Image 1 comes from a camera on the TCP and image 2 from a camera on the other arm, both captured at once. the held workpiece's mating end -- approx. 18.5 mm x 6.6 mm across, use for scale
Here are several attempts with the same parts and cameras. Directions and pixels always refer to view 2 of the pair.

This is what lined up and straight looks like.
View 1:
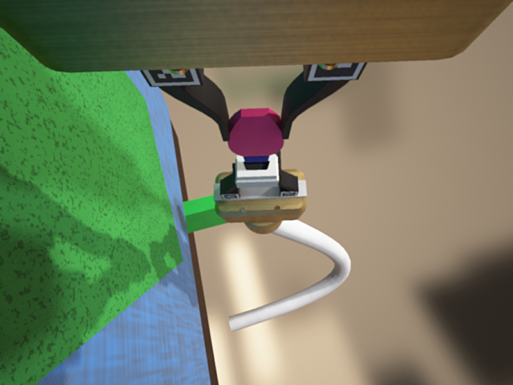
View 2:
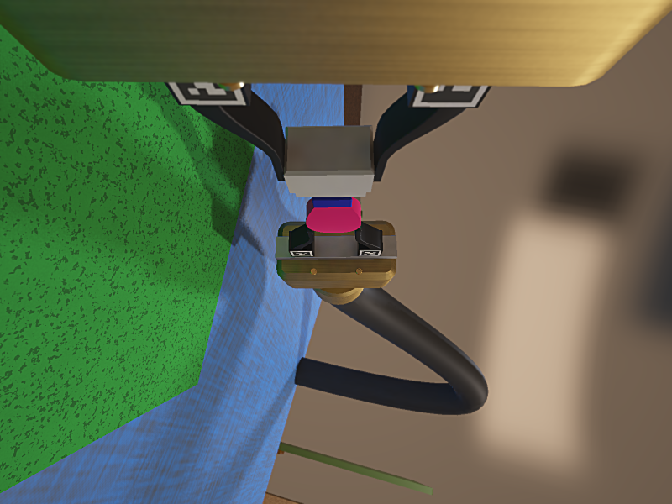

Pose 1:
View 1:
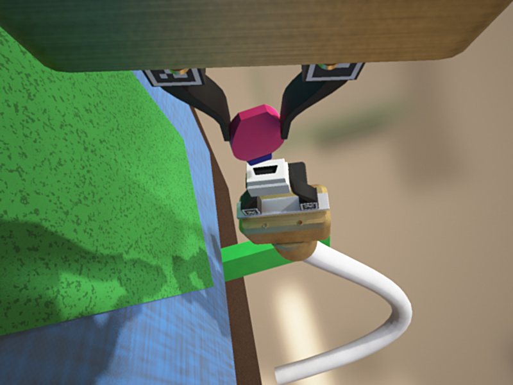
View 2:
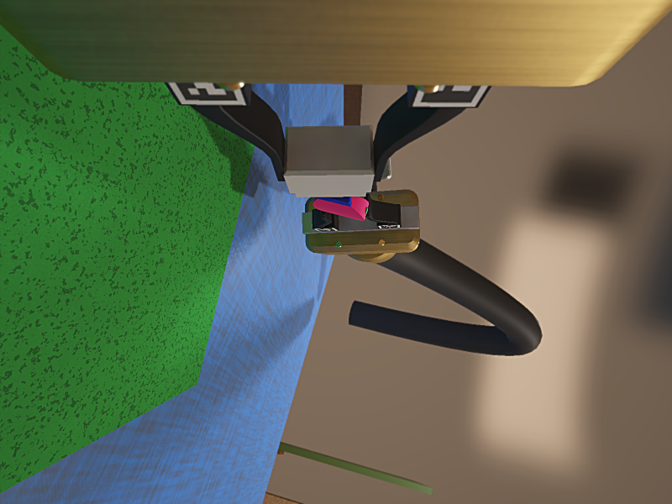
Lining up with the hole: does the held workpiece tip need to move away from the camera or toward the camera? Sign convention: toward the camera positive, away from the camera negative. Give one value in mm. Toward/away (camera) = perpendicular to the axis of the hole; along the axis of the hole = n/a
3.9
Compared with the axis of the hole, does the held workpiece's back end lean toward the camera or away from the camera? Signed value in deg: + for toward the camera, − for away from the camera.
-9
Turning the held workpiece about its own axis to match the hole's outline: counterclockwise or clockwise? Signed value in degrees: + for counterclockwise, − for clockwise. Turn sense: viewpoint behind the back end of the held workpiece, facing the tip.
-16

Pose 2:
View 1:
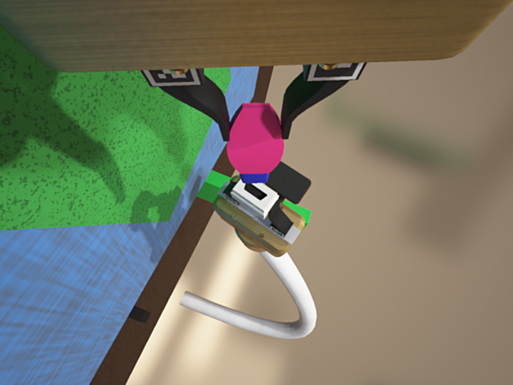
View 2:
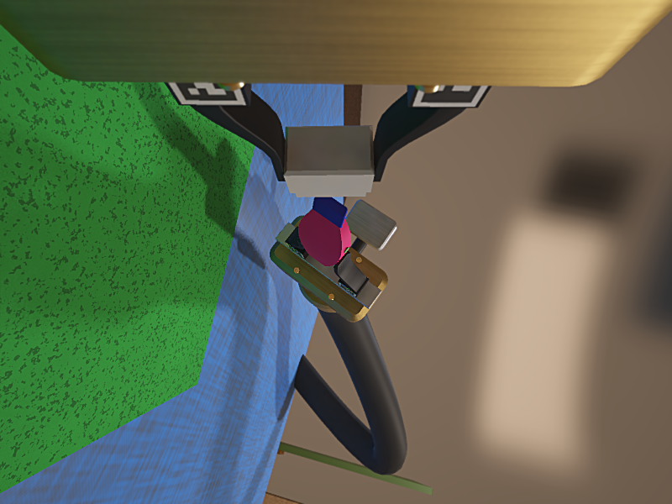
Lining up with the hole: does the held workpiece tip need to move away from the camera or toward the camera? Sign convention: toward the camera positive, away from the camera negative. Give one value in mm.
0.0
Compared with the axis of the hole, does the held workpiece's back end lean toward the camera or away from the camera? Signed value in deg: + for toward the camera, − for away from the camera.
17
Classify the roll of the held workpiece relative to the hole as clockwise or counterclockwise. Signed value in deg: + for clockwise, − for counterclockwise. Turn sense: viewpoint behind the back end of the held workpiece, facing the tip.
-37

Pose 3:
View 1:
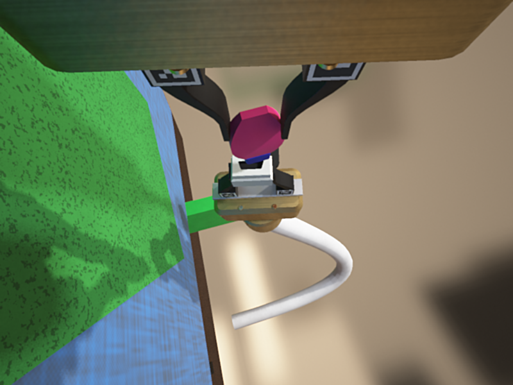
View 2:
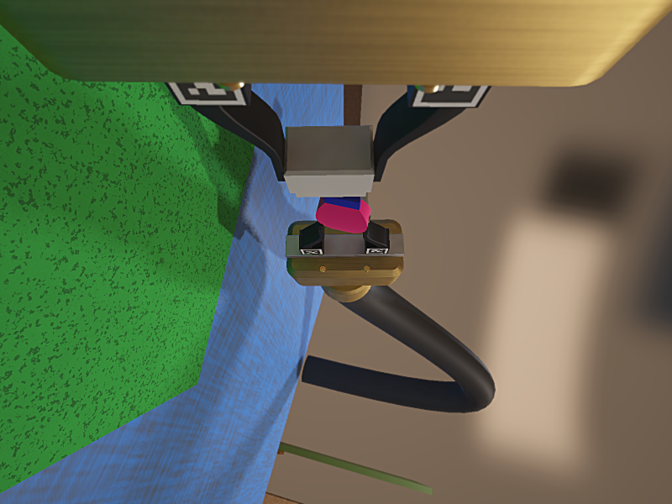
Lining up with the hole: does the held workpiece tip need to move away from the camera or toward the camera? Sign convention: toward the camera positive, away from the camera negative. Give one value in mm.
3.0
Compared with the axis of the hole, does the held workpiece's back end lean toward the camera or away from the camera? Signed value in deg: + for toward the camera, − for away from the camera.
0
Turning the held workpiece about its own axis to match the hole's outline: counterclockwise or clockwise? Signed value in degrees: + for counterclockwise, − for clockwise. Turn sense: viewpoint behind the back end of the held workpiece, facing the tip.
-13

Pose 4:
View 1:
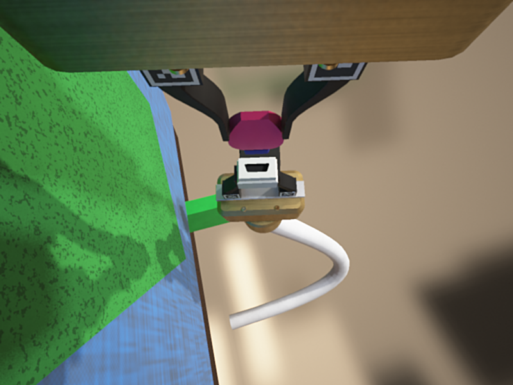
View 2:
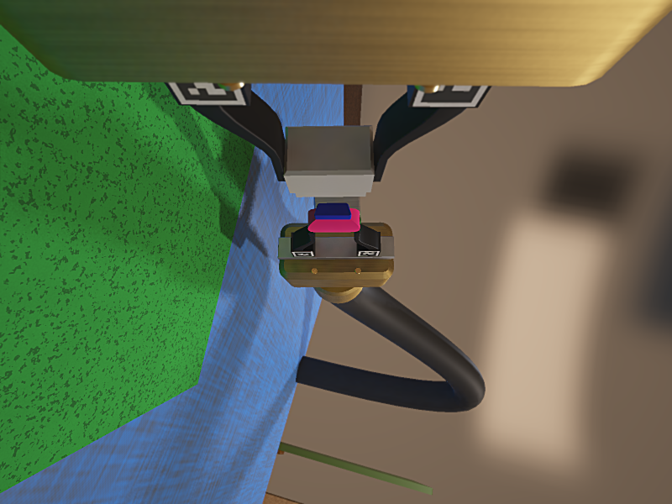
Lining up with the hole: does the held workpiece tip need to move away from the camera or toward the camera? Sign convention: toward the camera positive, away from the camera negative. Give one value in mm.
-2.8
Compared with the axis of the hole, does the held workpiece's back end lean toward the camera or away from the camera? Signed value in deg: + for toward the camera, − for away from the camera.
-7
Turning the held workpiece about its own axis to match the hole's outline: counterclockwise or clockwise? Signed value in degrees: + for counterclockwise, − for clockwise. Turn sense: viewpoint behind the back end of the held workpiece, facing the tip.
0
